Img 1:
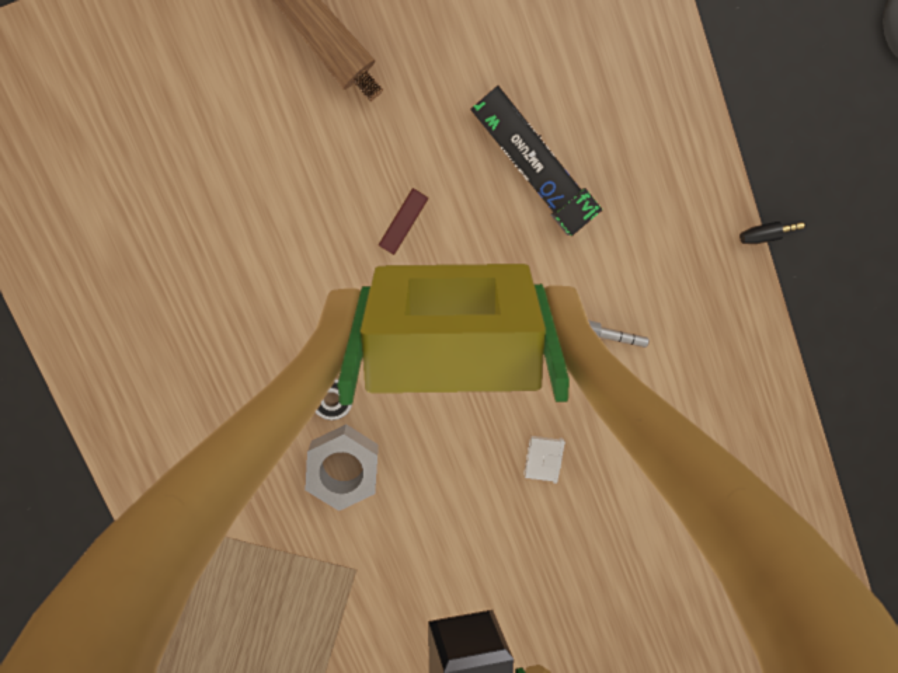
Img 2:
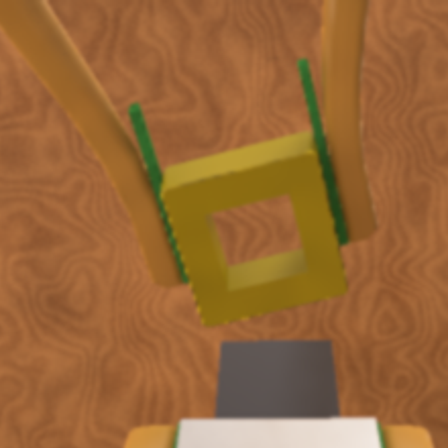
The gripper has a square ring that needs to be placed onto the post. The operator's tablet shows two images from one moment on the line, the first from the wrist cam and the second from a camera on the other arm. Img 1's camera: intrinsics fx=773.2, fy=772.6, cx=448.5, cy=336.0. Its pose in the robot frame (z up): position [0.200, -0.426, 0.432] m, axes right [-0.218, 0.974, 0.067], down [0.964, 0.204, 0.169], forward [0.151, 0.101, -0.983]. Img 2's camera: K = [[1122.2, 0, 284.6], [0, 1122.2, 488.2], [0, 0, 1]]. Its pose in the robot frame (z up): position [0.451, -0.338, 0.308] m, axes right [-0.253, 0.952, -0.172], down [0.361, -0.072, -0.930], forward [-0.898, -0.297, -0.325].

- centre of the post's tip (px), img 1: (469, 634)
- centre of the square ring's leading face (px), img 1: (453, 351)
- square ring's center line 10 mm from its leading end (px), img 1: (452, 305)
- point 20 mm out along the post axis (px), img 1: (470, 564)
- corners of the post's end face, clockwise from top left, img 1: (435, 619), (488, 609), (505, 649), (449, 660)
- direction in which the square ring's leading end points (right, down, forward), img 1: [0.01, 0.89, 0.45]
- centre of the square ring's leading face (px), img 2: (257, 244)
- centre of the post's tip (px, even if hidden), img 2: (276, 385)
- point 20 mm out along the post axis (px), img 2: (275, 330)
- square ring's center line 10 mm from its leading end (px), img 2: (256, 224)
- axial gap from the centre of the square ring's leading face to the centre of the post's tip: 70.7 mm
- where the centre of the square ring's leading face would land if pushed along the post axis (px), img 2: (254, 405)
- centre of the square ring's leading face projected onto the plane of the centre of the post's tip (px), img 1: (452, 625)

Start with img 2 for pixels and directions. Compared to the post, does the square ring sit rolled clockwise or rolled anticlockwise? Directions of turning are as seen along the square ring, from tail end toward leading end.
clockwise

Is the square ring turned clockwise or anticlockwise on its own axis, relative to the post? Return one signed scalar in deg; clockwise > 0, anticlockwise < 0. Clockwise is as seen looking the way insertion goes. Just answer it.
14

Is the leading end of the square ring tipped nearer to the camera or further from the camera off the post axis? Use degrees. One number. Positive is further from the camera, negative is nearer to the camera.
4

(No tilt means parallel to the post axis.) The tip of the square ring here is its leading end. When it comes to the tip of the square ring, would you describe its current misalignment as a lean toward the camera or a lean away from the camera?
Away

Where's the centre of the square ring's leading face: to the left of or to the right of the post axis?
left

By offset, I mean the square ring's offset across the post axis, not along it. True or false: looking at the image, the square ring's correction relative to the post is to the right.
True

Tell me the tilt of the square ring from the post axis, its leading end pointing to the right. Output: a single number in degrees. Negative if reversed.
2

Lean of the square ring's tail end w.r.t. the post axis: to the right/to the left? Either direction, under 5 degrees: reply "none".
none

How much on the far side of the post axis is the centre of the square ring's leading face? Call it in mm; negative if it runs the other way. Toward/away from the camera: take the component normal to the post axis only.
3.6

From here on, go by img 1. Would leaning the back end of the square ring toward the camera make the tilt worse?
Yes

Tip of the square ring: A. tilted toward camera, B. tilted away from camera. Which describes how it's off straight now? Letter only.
B
